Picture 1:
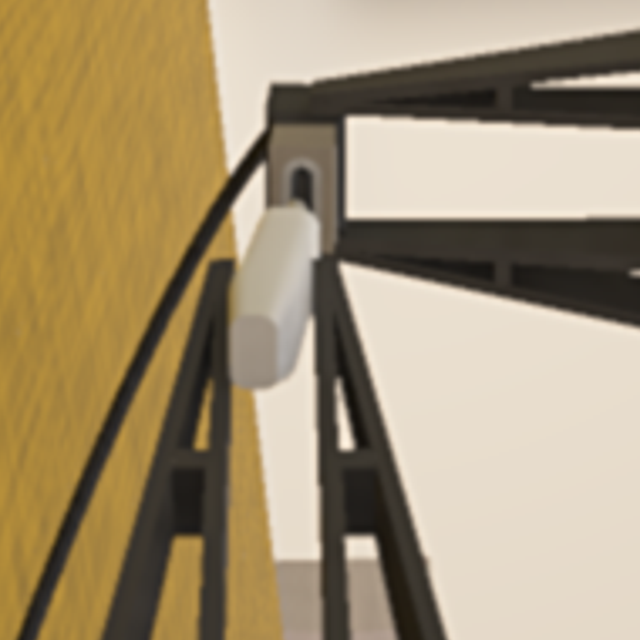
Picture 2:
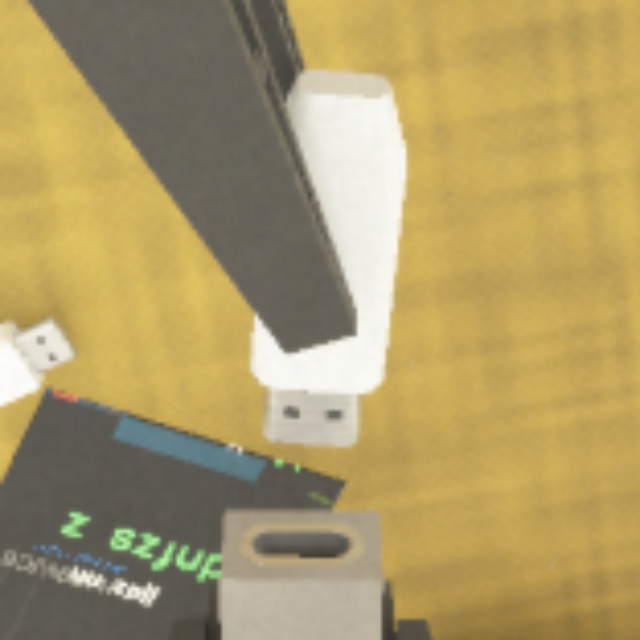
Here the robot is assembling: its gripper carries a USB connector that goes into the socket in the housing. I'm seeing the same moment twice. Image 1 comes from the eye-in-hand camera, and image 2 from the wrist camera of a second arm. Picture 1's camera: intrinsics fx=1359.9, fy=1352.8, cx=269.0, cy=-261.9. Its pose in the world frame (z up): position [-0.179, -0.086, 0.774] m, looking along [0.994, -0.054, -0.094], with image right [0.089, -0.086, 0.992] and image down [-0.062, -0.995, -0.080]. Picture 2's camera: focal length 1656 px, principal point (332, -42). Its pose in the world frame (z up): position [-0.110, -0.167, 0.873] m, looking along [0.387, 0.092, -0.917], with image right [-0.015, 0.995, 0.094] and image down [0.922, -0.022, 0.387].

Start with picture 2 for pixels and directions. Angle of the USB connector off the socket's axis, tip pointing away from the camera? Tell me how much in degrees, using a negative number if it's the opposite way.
-4
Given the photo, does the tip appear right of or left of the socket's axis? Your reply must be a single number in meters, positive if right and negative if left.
0.001
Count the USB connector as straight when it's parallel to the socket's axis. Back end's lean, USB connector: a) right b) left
a
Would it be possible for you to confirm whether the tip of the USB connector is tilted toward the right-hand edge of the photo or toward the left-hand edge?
It is tilted toward the left-hand edge.
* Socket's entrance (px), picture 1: (302, 199)
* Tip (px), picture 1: (295, 232)
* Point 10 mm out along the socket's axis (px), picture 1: (298, 231)
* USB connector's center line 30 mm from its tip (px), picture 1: (260, 336)
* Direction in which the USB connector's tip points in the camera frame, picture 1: [0.14, 0.01, 0.99]
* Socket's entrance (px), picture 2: (302, 544)
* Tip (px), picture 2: (309, 437)
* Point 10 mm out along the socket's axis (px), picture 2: (303, 456)
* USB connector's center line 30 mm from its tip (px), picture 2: (339, 125)
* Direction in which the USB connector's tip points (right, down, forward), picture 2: [-0.09, 0.94, 0.34]
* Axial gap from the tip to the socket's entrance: 0.012 m
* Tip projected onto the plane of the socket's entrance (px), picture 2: (308, 542)
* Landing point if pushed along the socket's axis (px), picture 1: (300, 194)
